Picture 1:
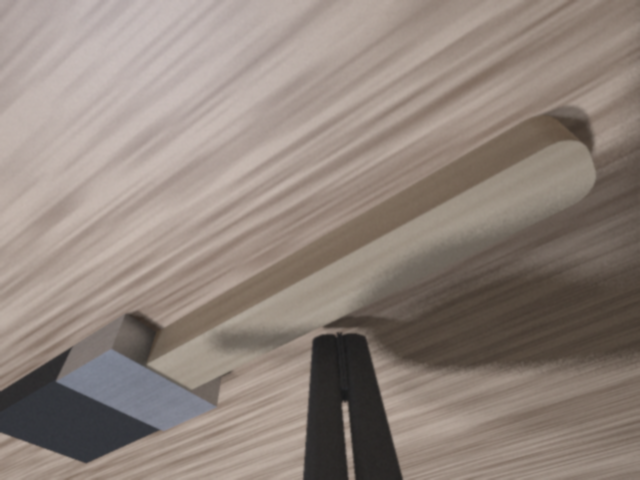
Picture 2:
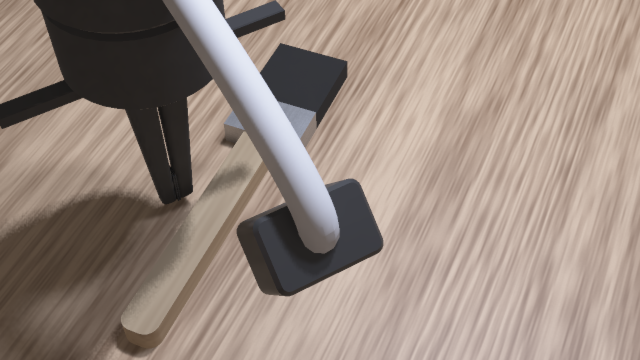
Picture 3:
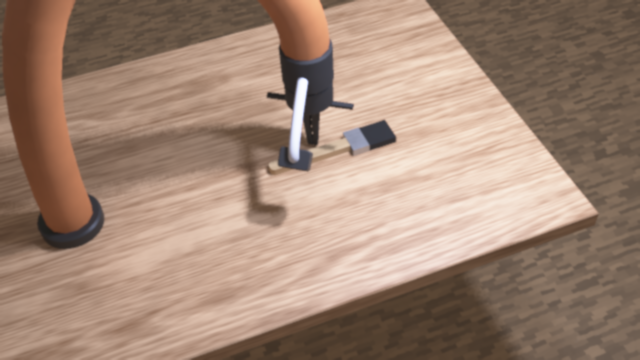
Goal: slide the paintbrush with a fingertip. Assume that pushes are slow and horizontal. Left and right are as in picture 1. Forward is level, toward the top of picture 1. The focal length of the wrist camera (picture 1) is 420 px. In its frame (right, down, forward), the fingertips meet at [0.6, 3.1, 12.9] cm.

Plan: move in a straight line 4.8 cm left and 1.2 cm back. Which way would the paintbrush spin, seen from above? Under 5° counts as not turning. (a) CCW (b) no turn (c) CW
b
